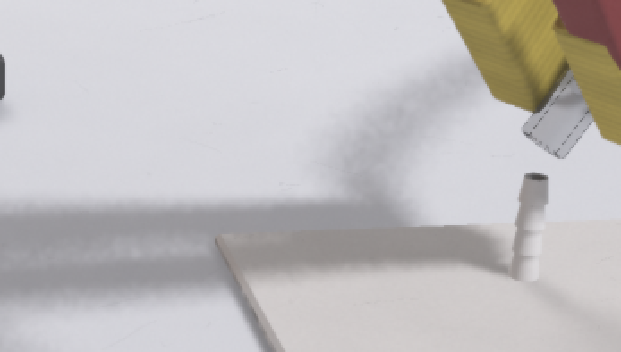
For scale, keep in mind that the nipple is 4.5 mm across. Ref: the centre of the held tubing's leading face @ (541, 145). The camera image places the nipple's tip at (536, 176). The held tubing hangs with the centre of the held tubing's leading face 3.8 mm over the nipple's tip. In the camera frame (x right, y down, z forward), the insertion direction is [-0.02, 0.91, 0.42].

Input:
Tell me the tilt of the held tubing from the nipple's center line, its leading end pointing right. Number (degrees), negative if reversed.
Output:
-30
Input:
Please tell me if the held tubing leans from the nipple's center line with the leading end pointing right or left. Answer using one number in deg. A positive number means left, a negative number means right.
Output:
30
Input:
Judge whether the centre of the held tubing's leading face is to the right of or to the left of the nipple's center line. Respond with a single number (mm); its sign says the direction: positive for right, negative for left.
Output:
0.2
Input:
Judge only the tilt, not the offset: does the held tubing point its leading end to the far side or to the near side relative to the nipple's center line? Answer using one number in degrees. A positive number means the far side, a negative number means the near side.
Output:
-12
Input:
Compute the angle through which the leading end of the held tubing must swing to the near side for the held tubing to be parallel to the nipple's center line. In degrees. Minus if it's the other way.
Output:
-12
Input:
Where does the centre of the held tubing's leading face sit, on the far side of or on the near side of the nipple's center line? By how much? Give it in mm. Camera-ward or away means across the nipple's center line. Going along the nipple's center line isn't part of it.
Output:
3.5 mm to the far side
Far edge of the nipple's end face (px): (536, 172)
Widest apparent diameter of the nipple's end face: 24 px
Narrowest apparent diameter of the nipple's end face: 8 px
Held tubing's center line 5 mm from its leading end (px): (562, 117)
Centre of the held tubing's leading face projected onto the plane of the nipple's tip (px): (538, 169)
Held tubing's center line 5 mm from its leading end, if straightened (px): (545, 112)
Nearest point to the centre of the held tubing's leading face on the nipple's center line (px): (539, 152)
